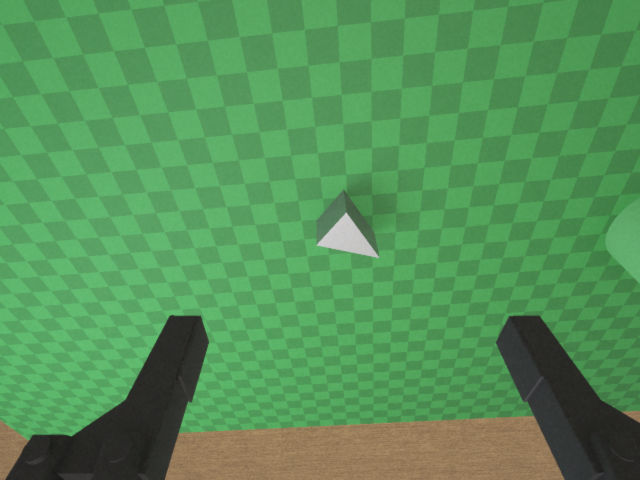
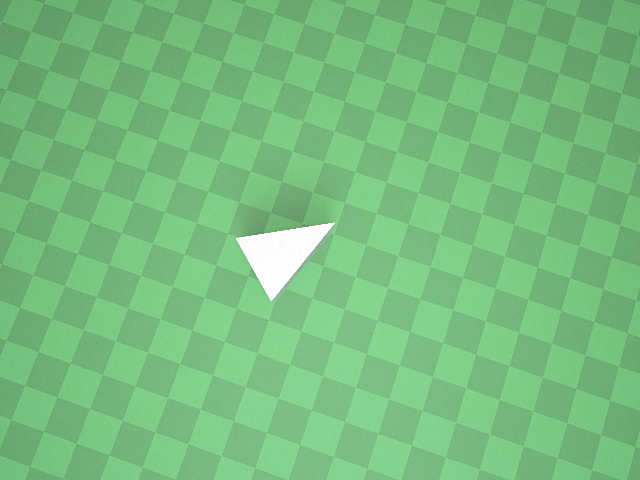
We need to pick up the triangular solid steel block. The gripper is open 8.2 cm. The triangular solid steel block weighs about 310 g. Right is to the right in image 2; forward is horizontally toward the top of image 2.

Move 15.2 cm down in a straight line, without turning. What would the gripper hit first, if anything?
Nothing
